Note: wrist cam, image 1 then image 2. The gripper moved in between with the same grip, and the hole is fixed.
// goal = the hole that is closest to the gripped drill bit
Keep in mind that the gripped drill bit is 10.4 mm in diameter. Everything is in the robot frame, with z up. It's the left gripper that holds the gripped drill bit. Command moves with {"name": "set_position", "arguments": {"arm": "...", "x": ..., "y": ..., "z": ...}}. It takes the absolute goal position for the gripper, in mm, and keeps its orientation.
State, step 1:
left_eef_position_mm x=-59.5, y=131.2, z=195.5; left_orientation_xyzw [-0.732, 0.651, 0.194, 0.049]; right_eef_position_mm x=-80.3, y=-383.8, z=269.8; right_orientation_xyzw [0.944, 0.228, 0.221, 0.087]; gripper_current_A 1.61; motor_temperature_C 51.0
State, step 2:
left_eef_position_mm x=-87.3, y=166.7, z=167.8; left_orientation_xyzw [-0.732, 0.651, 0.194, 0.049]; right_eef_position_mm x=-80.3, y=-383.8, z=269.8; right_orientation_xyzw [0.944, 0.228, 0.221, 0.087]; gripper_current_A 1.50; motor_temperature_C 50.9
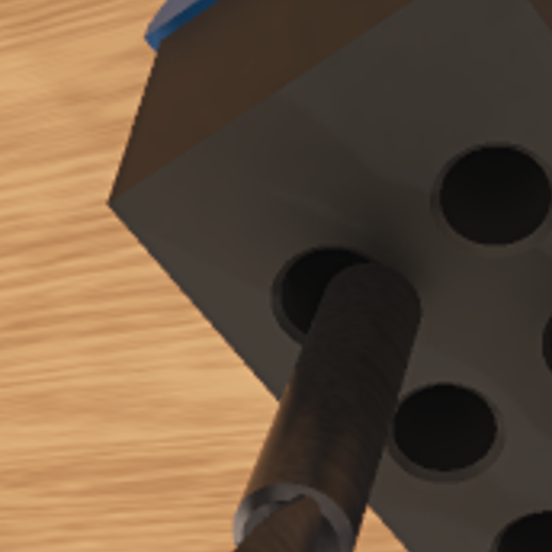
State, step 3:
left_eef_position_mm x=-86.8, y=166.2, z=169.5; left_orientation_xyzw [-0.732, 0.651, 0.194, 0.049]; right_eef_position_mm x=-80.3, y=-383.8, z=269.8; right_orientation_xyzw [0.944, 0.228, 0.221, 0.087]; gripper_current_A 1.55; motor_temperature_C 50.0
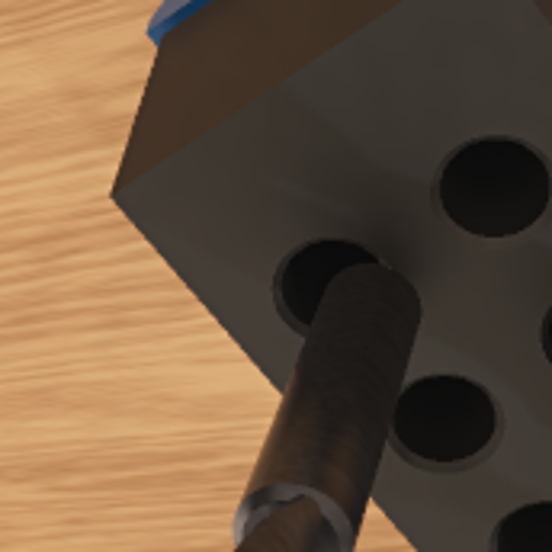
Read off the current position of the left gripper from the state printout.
x=-86.8, y=166.2, z=169.5
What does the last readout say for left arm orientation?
[-0.732, 0.651, 0.194, 0.049]
